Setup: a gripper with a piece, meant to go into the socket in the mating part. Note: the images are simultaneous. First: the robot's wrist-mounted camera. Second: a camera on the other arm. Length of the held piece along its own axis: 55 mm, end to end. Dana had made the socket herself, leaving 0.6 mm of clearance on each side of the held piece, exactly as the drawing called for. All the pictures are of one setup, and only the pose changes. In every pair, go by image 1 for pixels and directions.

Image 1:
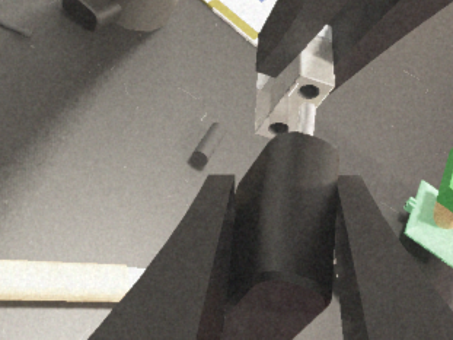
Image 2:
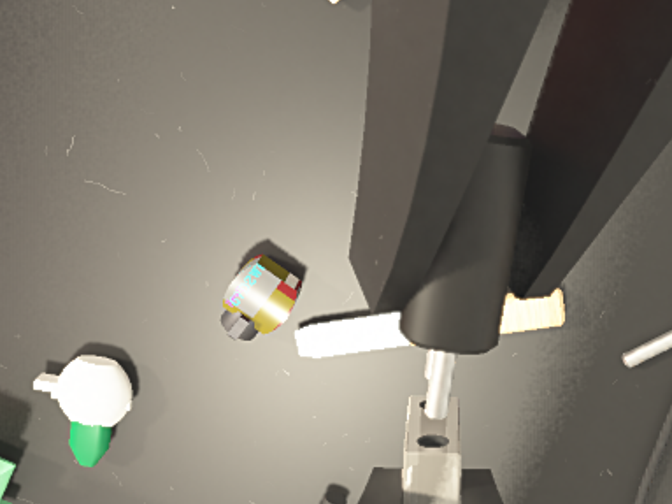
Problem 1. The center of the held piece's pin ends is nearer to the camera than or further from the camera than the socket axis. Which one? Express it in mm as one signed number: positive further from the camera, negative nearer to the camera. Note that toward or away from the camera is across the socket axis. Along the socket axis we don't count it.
0.0
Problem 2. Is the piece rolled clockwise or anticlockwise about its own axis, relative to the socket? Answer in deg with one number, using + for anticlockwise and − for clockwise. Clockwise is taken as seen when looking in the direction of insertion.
2
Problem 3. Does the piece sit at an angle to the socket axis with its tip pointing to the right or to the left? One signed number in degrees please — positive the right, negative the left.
5
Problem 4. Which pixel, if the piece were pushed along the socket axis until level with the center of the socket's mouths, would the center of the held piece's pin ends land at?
(292, 111)

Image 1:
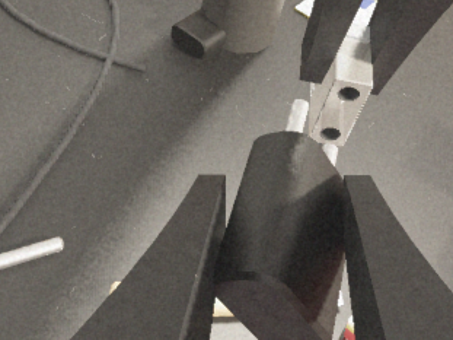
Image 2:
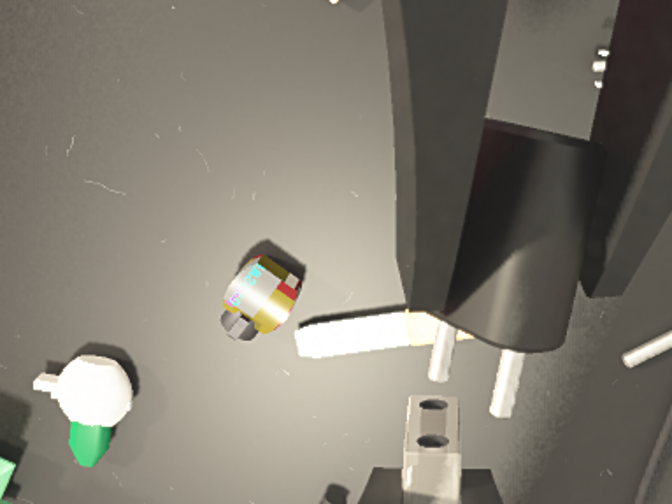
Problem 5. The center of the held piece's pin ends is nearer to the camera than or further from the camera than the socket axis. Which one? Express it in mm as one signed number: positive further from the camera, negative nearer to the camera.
-2.4
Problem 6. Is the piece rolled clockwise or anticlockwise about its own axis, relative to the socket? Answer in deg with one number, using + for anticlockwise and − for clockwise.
41
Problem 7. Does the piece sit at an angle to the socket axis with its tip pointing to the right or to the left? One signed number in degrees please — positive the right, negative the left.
9
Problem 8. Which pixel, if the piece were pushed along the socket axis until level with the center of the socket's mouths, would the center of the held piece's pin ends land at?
(316, 109)

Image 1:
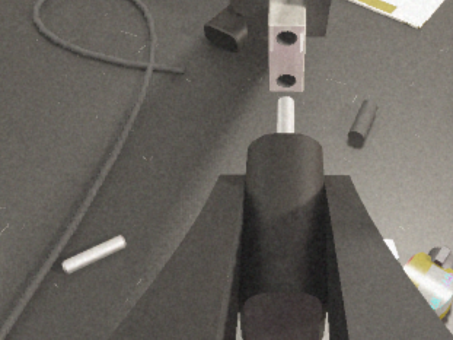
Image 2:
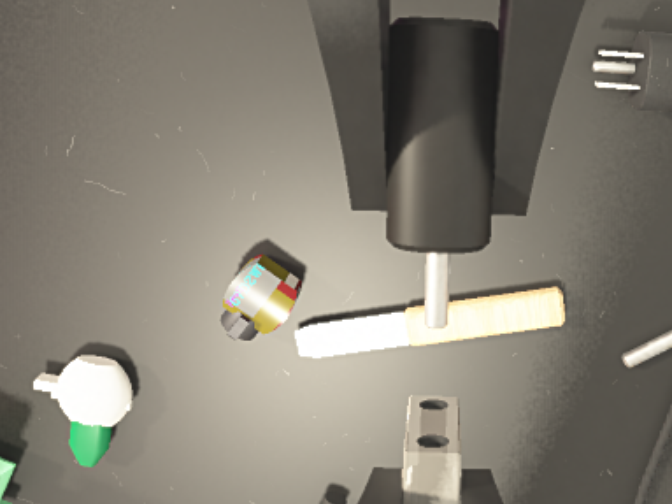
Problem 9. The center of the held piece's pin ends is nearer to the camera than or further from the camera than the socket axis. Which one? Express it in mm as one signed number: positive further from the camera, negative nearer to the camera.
0.0
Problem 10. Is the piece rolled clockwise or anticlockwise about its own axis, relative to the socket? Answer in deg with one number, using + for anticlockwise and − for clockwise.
0
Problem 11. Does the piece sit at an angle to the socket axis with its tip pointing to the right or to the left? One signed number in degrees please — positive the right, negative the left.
0
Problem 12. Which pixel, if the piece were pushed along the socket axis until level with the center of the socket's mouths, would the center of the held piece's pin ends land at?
(286, 60)

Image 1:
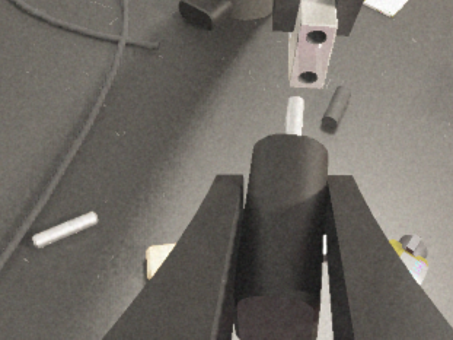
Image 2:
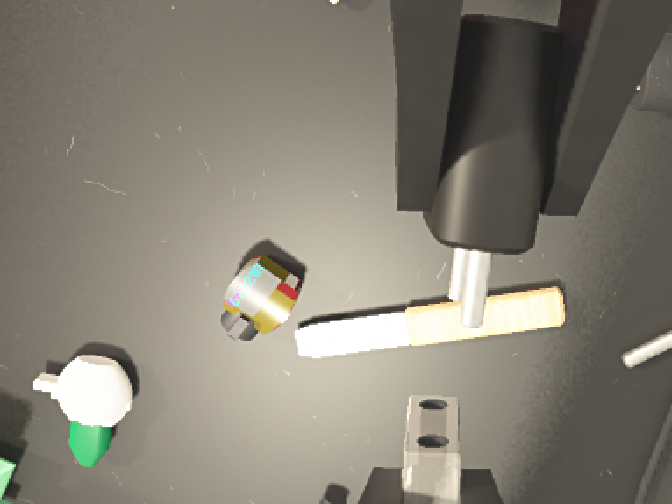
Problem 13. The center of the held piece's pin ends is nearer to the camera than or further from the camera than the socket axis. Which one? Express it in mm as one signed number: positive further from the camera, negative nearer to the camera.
-1.7
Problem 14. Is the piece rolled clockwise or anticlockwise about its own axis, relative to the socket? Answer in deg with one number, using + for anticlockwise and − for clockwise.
6
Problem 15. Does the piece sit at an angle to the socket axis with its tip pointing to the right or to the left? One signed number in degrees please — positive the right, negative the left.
5
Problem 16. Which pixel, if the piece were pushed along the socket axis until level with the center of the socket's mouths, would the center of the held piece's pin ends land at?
(294, 55)

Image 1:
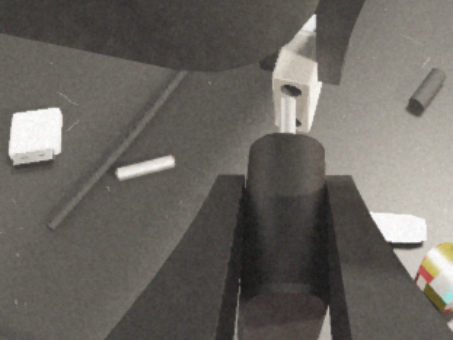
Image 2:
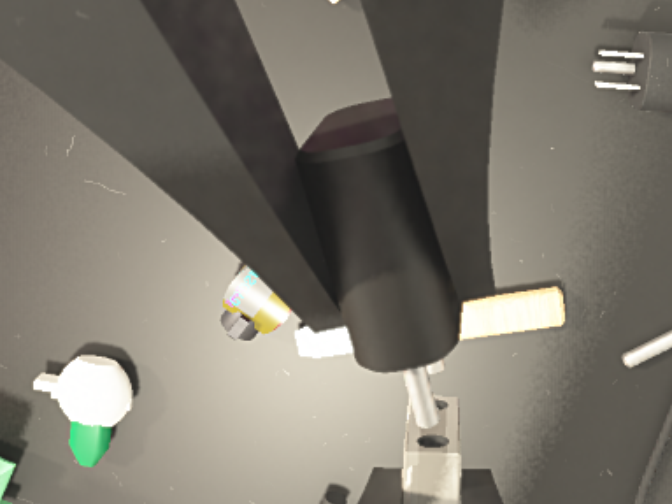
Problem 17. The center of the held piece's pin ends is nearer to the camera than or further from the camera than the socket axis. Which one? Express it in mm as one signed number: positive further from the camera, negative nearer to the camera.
-6.3
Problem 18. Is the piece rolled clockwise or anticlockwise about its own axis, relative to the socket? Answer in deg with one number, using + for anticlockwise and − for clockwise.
-5
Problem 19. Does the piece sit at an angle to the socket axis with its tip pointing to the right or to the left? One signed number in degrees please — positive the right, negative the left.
-12
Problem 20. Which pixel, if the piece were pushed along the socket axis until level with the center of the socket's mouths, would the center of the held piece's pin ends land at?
(292, 96)
